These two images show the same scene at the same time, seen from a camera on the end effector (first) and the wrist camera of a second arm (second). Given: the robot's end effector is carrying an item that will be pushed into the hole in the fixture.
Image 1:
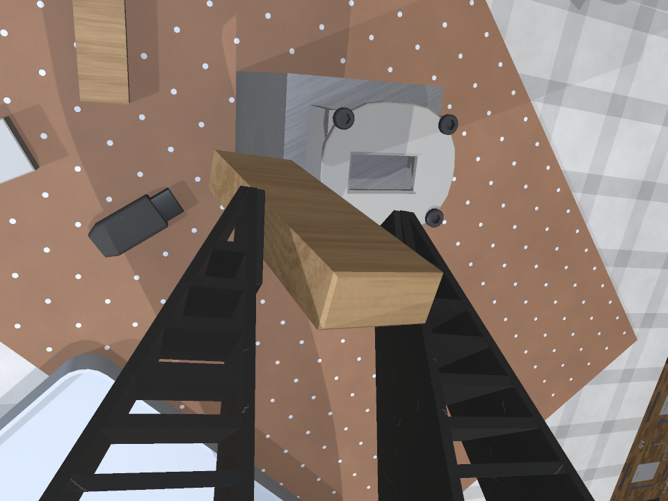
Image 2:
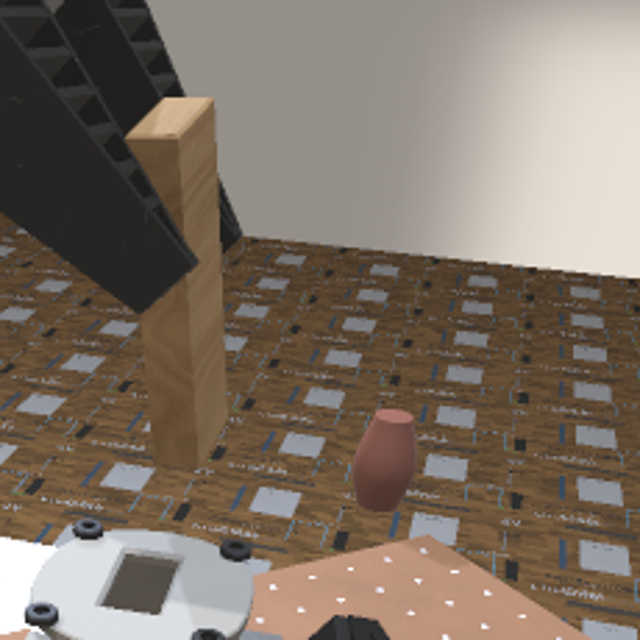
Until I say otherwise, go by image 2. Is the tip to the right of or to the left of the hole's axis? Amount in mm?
right, 7.9 mm
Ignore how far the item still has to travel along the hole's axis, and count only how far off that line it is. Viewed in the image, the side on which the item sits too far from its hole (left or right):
Right
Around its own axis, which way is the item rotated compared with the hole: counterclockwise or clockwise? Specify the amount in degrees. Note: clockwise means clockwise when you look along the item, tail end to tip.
clockwise, 8°
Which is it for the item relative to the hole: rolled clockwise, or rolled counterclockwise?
clockwise
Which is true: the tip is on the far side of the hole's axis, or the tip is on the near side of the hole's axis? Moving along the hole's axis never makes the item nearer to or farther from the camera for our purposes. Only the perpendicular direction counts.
far side
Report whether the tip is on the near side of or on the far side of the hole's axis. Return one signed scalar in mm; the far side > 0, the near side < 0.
43.2
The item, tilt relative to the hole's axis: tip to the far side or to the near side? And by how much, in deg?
far side, 8°
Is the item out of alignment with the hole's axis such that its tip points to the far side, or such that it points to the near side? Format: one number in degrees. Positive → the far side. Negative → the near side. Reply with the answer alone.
8
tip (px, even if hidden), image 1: [250, 172]
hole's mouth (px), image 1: [385, 173]
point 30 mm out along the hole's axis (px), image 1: [432, 195]
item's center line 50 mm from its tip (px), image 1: [336, 255]
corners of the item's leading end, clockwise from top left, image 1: [215, 151], [288, 161], [281, 191], [210, 184]
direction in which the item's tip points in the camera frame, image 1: [-0.45, -0.43, 0.78]
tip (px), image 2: [191, 443]
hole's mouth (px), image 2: [141, 579]
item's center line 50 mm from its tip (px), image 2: [176, 210]
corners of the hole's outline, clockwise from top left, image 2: [126, 549], [180, 556], [158, 613], [100, 603]
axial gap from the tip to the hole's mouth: 10.2 mm
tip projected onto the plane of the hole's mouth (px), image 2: [187, 486]
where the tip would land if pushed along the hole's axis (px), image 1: [244, 166]
